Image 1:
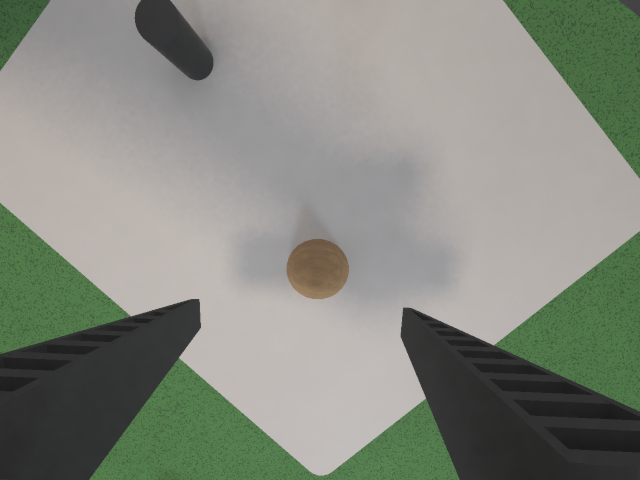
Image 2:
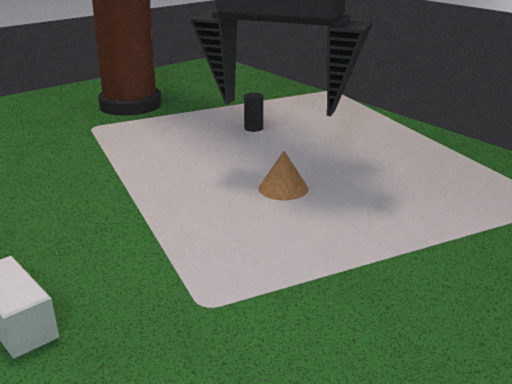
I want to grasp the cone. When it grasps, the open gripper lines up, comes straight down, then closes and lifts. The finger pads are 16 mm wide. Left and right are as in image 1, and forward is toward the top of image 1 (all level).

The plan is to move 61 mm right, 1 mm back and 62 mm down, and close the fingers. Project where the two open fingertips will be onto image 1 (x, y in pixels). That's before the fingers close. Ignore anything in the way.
[322, 277] and [459, 283]

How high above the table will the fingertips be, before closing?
26 mm

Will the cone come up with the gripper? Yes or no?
No

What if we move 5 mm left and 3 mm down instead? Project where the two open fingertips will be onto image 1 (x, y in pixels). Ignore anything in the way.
[192, 311] and [389, 319]

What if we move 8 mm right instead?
[216, 313] and [418, 322]

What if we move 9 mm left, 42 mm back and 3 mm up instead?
[186, 392] and [380, 401]

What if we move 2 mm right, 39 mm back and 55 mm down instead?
[242, 329] and [378, 334]
